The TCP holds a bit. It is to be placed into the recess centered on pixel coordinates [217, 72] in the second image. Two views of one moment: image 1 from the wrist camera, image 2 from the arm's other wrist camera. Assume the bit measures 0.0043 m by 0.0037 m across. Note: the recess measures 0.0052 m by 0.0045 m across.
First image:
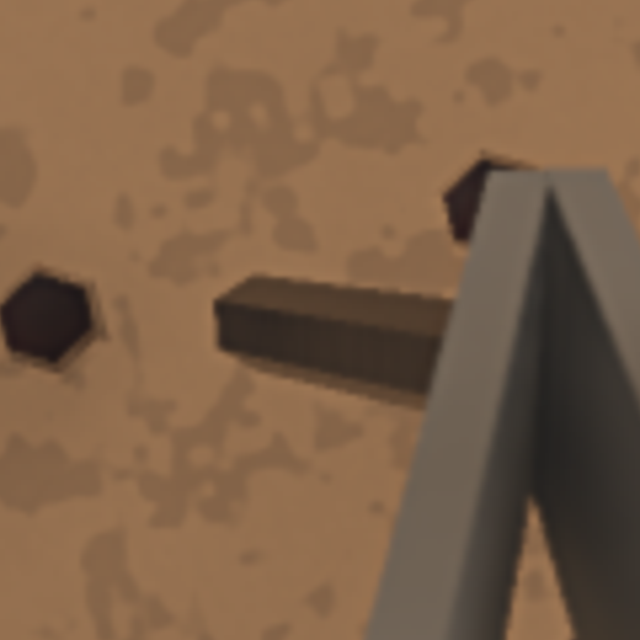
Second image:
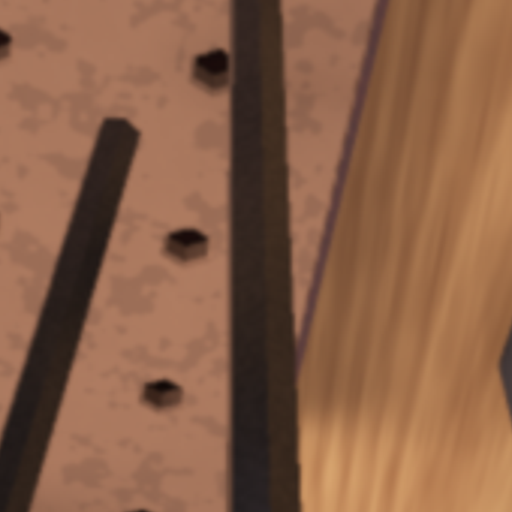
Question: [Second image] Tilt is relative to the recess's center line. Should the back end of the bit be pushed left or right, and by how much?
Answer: Right, 9°

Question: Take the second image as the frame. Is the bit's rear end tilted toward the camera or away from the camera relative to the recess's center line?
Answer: Away

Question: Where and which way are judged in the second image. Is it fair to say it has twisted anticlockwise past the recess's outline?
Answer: No

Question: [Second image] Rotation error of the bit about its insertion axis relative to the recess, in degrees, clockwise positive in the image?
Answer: +13
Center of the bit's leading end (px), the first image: x=253, y=322
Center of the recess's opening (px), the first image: x=48, y=325
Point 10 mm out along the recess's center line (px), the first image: x=64, y=374
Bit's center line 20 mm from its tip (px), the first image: x=378, y=345
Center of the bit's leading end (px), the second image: x=119, y=130
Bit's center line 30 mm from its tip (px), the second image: x=38, y=393
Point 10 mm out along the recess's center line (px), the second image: x=216, y=136
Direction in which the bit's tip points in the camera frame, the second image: [0.28, -0.68, 0.68]
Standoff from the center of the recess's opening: 10.4 mm
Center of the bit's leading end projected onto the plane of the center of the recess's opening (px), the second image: x=125, y=63
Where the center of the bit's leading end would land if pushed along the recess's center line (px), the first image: x=224, y=275

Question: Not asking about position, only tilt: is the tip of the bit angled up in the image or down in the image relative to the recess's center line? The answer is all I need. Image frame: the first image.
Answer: Down

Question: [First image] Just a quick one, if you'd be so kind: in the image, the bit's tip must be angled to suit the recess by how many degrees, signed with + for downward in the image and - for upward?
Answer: -10°
